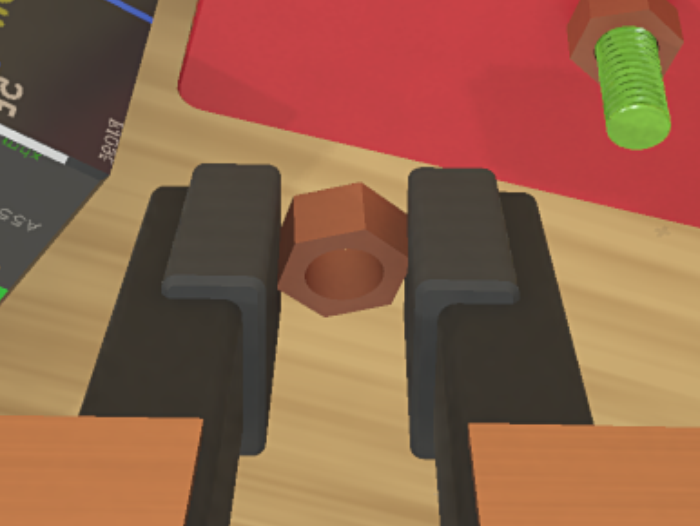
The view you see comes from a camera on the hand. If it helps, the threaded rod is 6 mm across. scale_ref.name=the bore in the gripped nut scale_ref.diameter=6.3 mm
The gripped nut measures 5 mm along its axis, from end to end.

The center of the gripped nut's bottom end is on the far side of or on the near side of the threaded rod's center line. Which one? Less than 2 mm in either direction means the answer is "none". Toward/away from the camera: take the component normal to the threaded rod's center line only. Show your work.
Leading end at (340, 224), threaded rod at (638, 128)
Gap along the axis ≈ 14.7 mm
Pushed straight on, it lands at (351, 97)
Its miss has a component of 38.2 px to the near side
Scale that way ≈ 7.83 px/mm
Offset = 38.2 / 7.83 = 4.9 mm
Answer: near side

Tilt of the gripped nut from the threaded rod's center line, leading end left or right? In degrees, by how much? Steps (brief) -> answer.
Leading end at (340, 224)
10 mm back along its center line: (348, 327)
If it were straight, that would be at (332, 327)
The difference has a component of 16.1 px right
At about 13.09 px/mm, that's 16.1 / 13.09 = 1.2 mm
Its rear end leans asin(1.2 / 10) = 7° that way, so its leading end points left
Answer: left, 7°

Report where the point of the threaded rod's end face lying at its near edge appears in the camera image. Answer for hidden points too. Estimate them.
(640, 106)

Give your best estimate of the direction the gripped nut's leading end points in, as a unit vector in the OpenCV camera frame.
[-0.07, -0.60, 0.80]
